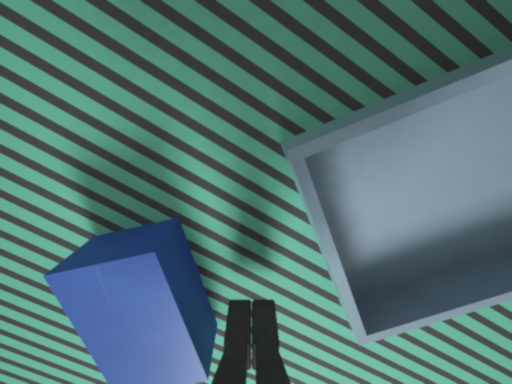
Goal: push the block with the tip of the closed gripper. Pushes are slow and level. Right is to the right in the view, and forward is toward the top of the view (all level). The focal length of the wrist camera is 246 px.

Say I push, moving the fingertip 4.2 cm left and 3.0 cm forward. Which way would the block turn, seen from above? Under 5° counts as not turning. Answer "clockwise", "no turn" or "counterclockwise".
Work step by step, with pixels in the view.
The push goes from [251, 311] to [139, 249].
In the view, it goes mostly left.
The center of mass is at [148, 305].
The push's line passes above the center of mass.
Pushing left, above the center of mass, turns it counterclockwise.
Answer: counterclockwise
